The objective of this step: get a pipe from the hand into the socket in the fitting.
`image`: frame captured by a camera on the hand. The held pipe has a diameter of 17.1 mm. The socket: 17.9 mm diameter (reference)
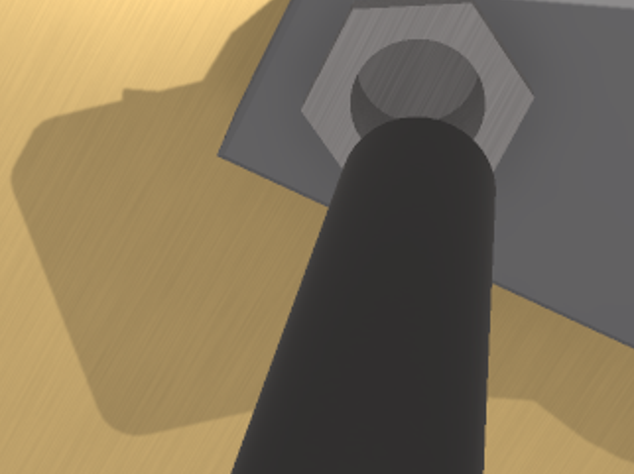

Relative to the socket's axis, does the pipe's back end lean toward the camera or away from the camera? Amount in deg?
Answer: toward, 1 degree
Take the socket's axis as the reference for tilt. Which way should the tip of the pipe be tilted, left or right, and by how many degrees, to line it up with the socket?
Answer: Left, 4 degrees
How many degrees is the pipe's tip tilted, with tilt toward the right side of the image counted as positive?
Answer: 4°
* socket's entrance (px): (417, 104)
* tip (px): (417, 191)
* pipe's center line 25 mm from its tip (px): (398, 289)
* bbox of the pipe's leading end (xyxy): [340, 117, 495, 263]
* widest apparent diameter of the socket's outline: 135 px
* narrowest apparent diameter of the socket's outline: 128 px
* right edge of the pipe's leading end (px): (495, 192)
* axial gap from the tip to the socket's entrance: 31.1 mm
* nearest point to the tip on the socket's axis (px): (417, 190)
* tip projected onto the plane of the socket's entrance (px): (417, 104)
